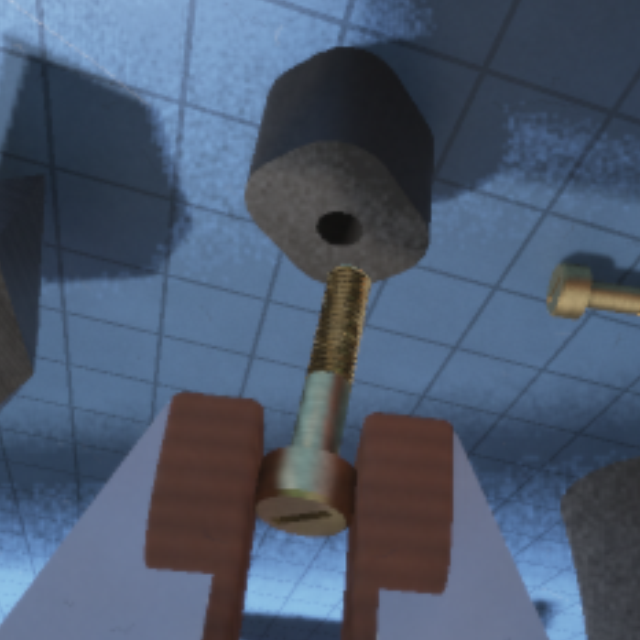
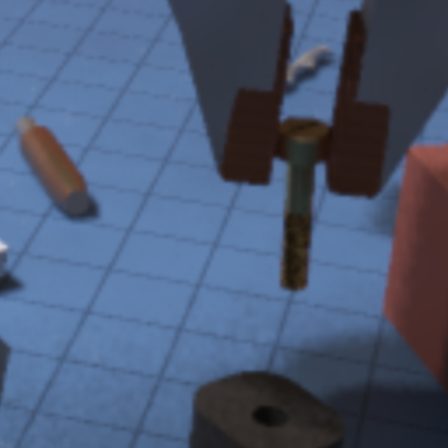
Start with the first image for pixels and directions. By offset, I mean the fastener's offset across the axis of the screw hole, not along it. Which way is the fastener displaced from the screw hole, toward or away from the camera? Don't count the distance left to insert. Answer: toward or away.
toward
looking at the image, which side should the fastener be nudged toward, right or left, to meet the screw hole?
left
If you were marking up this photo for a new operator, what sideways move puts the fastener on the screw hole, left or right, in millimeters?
Left, 2.1 mm
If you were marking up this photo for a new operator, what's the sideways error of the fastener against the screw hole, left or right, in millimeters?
Right, 2.1 mm
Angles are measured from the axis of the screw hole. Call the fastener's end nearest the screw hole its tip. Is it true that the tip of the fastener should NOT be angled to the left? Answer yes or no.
no
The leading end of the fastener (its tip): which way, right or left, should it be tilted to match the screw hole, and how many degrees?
Left, 3°
